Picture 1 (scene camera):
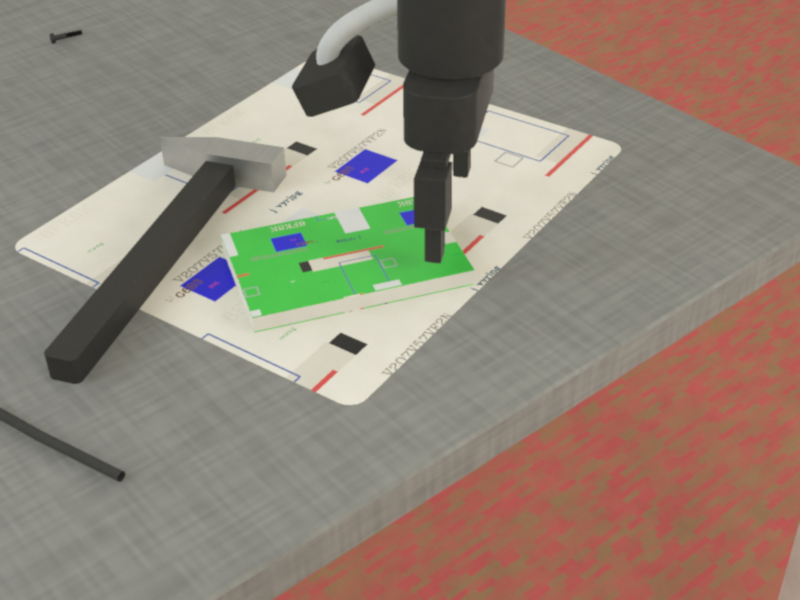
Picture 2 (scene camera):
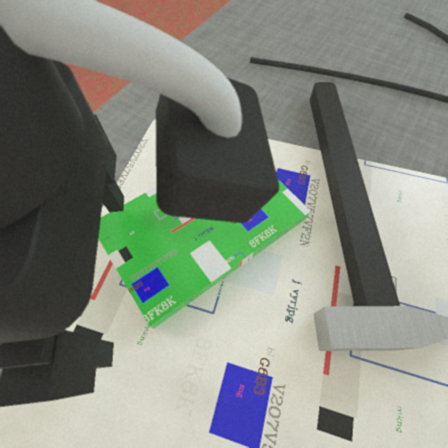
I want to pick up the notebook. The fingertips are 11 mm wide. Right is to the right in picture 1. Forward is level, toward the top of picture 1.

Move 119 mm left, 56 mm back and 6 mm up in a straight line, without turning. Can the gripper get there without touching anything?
Yes
